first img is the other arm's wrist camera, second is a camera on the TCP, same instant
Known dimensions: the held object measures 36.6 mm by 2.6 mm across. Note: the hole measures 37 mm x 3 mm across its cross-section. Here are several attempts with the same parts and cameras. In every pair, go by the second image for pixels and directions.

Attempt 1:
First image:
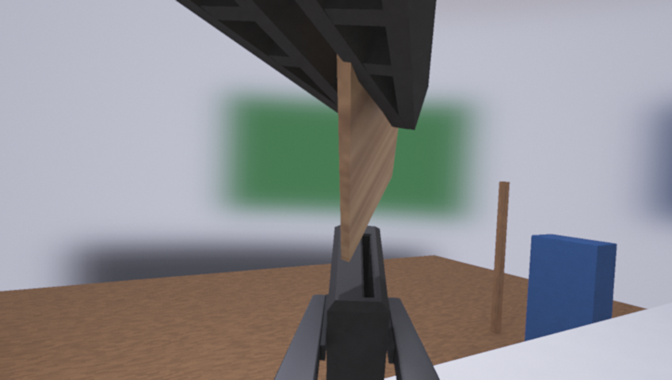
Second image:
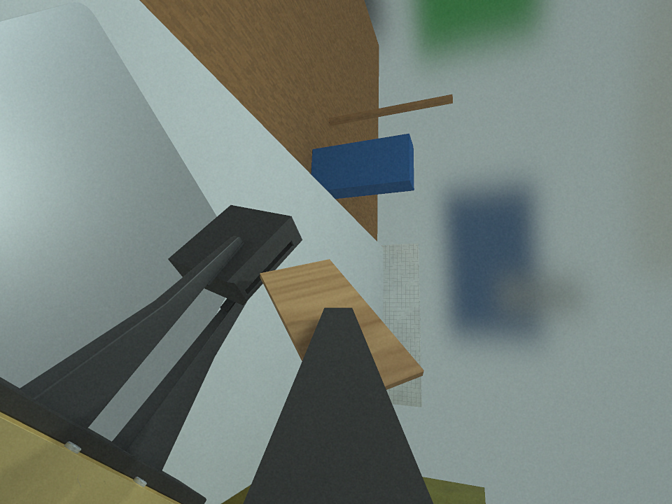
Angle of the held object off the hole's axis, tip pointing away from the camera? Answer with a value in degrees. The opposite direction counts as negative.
18
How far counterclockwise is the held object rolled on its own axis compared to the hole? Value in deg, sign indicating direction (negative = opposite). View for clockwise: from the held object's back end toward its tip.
-23
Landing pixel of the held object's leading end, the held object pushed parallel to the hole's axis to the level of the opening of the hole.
(275, 261)
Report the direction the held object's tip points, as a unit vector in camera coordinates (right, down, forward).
[-0.43, -0.47, 0.77]

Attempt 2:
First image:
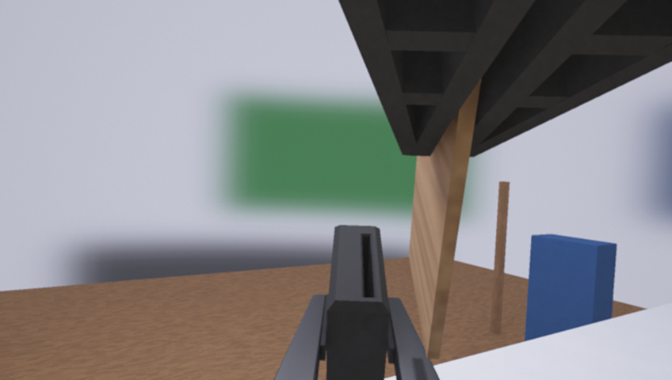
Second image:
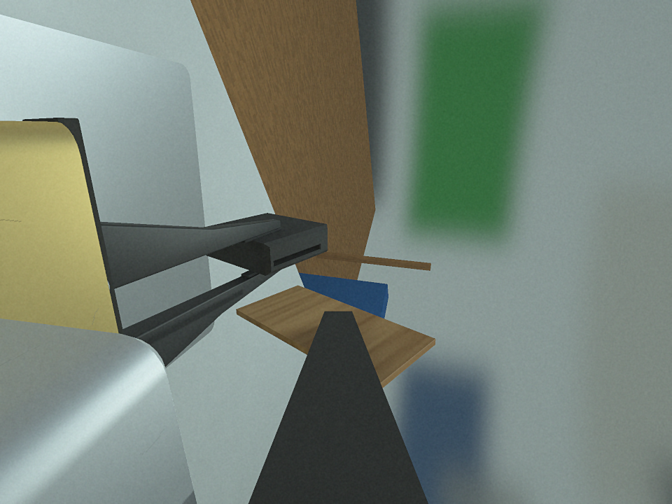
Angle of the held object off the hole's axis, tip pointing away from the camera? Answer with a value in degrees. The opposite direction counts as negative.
6
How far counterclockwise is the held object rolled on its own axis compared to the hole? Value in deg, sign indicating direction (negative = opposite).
0
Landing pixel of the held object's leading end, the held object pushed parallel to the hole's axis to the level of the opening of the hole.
(257, 294)
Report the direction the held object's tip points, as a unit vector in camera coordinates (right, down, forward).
[-0.72, -0.18, 0.67]
